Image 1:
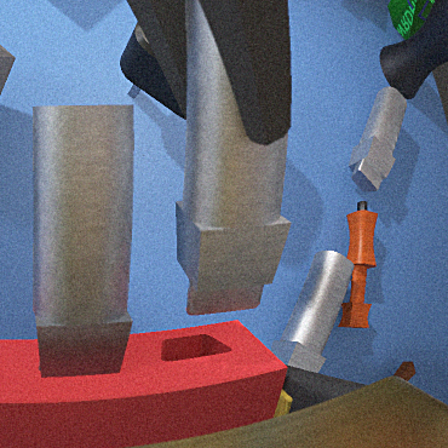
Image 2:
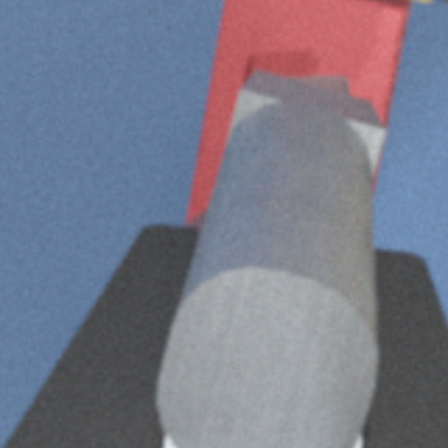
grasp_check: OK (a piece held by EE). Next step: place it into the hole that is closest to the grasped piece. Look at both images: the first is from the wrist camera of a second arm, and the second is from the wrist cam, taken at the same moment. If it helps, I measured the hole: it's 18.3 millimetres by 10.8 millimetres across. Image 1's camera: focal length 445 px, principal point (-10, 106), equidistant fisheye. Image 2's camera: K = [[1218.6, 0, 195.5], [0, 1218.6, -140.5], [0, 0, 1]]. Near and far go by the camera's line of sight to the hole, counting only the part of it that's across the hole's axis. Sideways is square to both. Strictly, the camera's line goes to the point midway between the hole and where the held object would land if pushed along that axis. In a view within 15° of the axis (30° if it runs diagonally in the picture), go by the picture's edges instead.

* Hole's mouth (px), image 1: (191, 346)
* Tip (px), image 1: (217, 301)
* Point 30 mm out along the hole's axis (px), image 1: (204, 229)
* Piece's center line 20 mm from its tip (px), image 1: (230, 217)
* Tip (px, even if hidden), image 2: (300, 124)
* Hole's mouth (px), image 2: (275, 100)
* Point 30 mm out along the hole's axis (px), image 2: (235, 169)
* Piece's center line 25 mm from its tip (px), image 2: (290, 196)
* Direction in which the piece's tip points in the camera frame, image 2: [0.13, -0.13, 0.98]
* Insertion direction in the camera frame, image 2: [0.23, -0.10, 0.97]
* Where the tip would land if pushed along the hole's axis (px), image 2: (314, 94)
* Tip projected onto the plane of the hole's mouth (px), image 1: (209, 356)

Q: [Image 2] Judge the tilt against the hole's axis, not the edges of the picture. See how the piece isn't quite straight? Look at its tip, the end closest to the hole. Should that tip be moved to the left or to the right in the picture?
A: Right

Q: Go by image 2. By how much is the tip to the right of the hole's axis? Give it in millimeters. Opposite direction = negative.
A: 4.8

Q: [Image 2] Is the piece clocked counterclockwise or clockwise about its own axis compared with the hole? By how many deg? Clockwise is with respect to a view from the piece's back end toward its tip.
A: Clockwise, 4.4 degrees

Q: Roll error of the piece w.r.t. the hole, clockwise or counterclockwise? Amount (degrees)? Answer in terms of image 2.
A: Clockwise, 4.4 degrees

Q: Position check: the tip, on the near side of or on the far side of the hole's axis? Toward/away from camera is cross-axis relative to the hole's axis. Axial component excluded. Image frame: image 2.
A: Near side

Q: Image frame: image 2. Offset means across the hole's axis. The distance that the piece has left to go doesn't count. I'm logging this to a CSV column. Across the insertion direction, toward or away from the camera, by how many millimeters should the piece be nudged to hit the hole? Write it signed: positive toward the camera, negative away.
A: -3.9

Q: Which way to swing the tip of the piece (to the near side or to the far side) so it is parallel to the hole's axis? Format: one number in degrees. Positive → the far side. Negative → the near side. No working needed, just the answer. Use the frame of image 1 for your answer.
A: -5.7

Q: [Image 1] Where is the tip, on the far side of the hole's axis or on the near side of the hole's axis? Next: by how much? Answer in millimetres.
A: Near side, 4.1 mm

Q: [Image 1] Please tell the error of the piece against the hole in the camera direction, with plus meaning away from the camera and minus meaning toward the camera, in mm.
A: -4.1 mm
